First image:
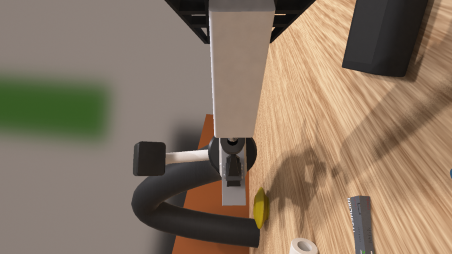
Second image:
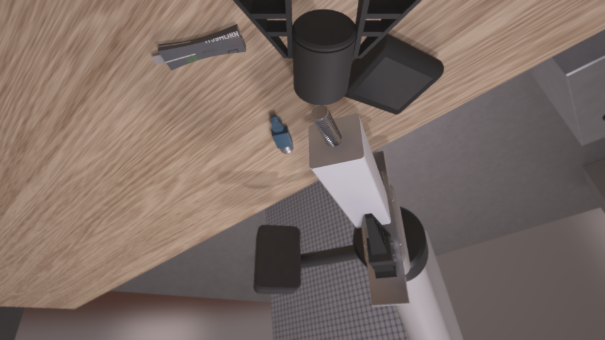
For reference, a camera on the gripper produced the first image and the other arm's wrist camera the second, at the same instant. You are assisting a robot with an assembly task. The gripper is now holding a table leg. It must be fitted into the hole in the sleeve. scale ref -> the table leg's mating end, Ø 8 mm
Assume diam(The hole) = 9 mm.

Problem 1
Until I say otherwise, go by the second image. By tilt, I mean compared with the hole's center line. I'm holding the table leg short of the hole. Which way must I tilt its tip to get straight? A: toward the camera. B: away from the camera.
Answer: B
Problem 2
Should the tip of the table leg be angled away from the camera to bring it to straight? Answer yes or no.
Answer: yes
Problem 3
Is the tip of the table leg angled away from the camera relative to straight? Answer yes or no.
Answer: no
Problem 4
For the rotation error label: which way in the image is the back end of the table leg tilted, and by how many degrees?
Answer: Right, 21°
